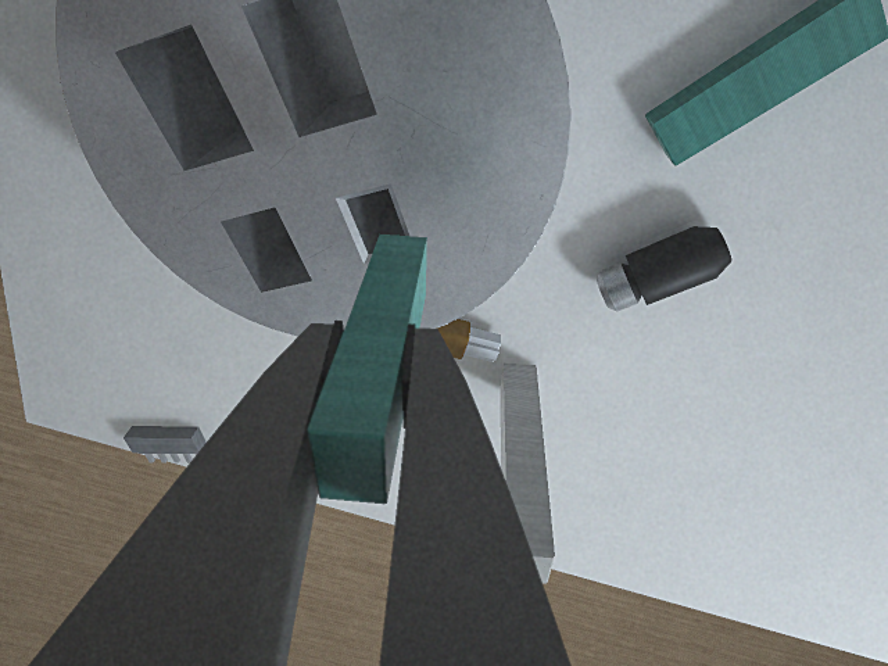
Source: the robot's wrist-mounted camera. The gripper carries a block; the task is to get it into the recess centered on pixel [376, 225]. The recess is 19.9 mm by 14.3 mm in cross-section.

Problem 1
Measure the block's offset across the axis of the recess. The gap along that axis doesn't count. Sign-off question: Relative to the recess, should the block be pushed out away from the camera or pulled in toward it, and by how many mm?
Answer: Out away from the camera, 8.3 mm
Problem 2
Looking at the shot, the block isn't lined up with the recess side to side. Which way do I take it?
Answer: Left
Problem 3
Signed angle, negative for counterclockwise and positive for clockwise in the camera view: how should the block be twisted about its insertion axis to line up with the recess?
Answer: -18.7°
